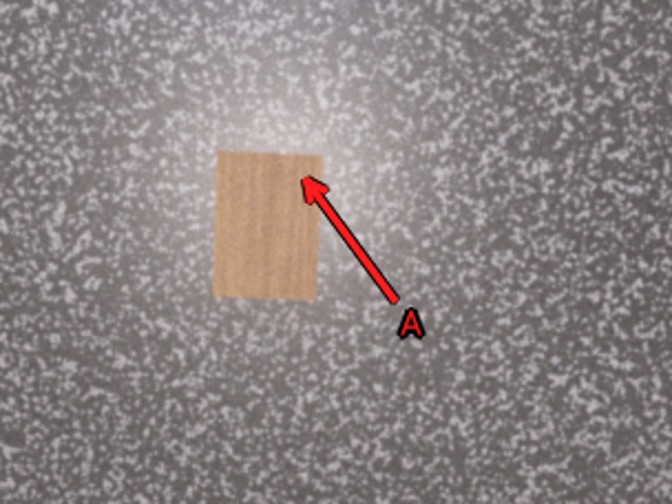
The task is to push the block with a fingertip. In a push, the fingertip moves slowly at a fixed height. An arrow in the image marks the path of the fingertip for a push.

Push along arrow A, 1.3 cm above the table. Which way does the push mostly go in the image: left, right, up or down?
up

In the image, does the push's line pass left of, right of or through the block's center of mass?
Right of it

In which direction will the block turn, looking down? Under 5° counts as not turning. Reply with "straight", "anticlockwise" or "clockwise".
anticlockwise
